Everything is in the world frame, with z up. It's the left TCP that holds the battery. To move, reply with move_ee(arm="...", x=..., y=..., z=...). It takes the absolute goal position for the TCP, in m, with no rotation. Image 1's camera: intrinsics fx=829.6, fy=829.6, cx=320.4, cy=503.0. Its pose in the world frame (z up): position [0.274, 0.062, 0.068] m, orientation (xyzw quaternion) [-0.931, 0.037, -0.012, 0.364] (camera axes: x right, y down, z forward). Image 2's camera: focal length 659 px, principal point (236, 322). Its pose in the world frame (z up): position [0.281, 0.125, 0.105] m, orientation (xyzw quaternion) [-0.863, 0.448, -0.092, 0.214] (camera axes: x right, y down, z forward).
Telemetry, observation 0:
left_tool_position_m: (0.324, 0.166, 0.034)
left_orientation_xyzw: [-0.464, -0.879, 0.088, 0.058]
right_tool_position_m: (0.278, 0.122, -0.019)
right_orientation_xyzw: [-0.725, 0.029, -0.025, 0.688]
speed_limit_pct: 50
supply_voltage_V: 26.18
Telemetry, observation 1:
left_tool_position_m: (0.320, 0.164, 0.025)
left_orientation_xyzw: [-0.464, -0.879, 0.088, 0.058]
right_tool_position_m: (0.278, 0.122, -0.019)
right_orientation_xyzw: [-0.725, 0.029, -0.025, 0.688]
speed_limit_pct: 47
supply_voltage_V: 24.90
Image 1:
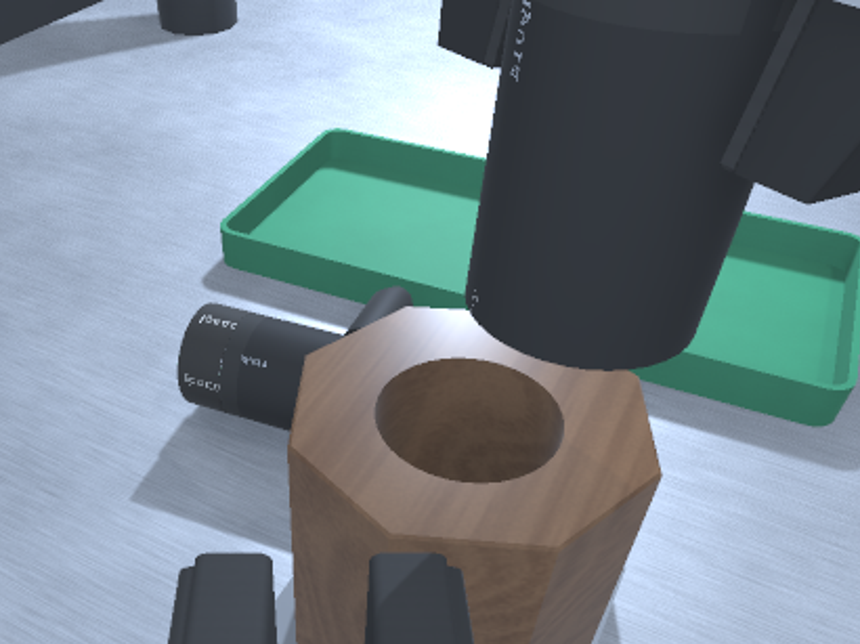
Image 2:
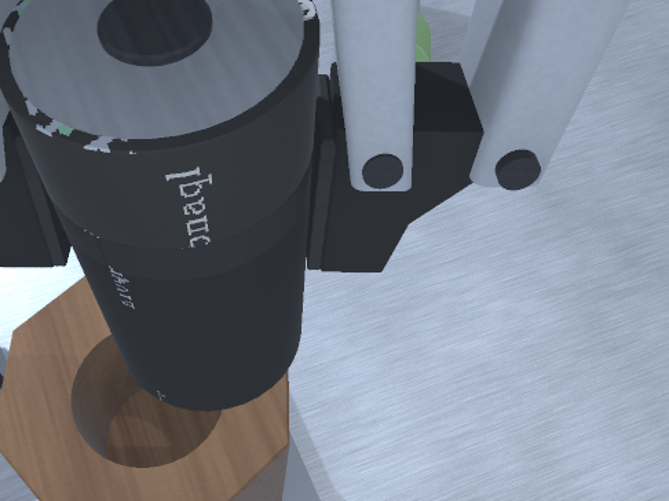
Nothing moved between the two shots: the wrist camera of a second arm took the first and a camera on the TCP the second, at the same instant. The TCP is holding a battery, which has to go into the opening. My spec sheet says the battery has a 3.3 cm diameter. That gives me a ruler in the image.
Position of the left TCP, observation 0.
(0.324, 0.166, 0.034)
